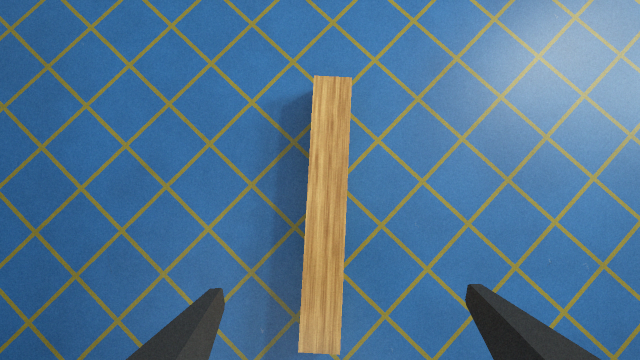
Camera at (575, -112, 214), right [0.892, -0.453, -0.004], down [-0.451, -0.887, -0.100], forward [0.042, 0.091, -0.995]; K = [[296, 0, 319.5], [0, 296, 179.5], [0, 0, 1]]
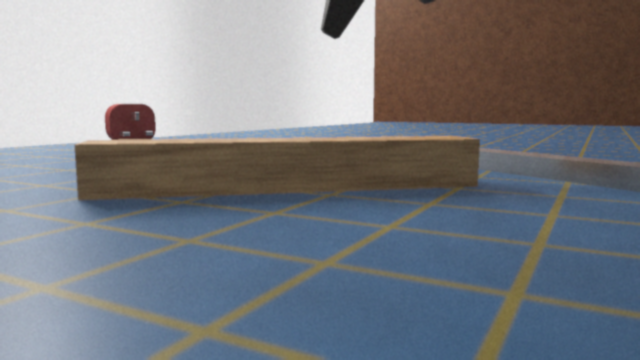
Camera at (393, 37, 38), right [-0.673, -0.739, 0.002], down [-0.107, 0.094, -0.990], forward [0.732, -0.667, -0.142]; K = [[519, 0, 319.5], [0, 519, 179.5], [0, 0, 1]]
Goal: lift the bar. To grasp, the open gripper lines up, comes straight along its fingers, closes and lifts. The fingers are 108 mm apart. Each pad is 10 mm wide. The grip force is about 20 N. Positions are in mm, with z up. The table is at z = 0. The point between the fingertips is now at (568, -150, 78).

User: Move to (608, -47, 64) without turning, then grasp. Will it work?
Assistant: No
